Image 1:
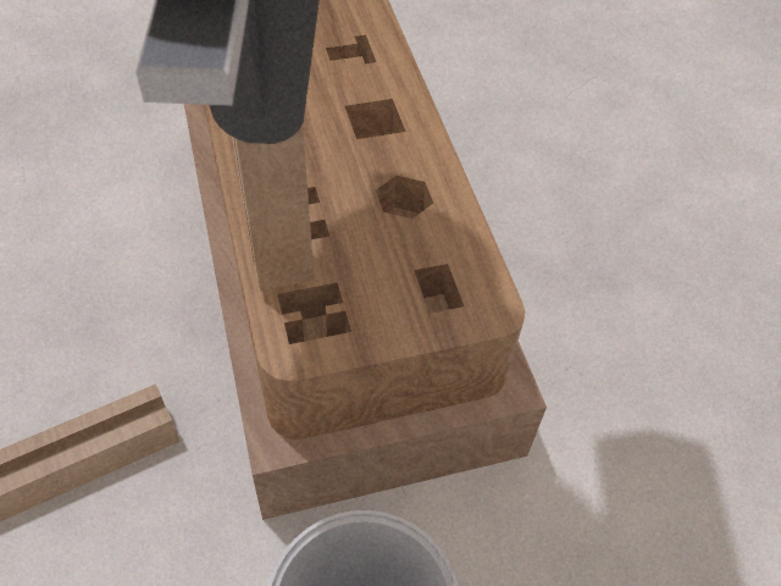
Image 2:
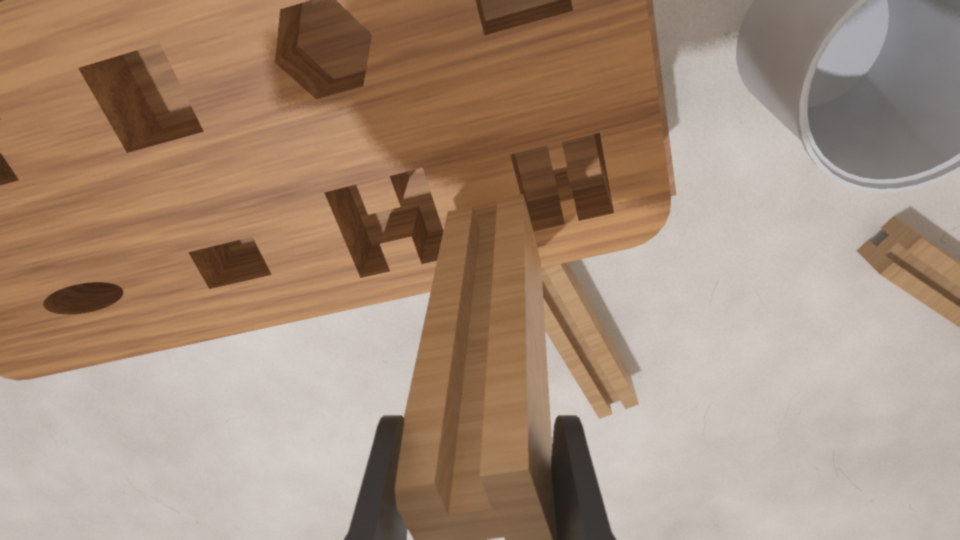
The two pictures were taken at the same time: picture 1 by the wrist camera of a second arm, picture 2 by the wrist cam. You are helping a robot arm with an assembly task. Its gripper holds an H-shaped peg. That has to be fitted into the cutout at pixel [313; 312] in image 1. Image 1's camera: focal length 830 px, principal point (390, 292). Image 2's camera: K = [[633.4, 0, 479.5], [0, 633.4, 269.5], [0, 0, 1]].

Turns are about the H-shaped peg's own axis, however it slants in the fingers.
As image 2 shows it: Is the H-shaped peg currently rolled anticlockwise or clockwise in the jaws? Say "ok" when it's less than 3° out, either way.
Anticlockwise
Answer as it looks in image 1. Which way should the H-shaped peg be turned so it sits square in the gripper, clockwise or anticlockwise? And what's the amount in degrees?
15° clockwise
